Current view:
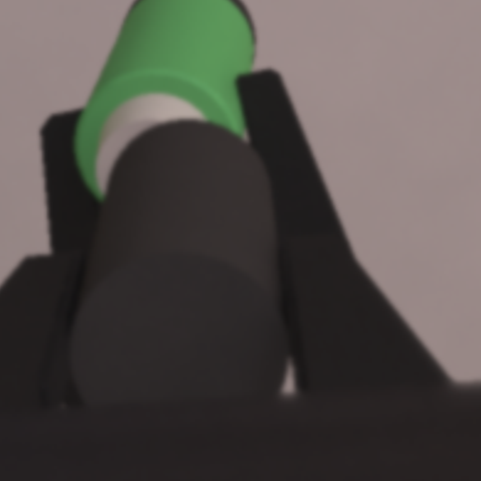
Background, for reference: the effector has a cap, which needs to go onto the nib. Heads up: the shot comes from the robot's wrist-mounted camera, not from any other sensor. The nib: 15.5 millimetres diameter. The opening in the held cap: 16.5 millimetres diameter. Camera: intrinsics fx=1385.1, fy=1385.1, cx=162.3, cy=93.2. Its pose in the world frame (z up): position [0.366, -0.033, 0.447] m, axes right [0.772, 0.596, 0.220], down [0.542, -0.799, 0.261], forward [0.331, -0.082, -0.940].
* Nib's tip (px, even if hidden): [146, 188]
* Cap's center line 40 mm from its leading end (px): [180, 338]
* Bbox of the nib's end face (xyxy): [127, 170, 165, 205]
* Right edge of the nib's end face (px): [165, 192]
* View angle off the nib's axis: 23°
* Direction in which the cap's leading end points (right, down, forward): [0.04, -0.26, 0.97]
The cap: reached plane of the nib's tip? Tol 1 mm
Yes
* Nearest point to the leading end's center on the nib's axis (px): [145, 191]
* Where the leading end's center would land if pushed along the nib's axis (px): [189, 193]
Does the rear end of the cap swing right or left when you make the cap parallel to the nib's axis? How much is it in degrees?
Left, 3°
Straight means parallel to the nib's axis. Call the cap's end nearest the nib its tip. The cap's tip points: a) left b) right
a
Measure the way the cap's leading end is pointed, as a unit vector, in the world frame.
[0.21, 0.15, -0.97]
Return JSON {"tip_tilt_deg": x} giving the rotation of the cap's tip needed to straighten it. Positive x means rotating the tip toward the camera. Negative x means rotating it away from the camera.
{"tip_tilt_deg": 4}
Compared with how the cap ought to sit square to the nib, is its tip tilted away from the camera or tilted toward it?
Away from the camera
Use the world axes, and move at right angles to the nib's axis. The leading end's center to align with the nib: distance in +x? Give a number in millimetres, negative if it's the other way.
-4
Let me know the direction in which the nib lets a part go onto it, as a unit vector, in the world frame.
[0.22, 0.23, -0.95]
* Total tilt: 5°
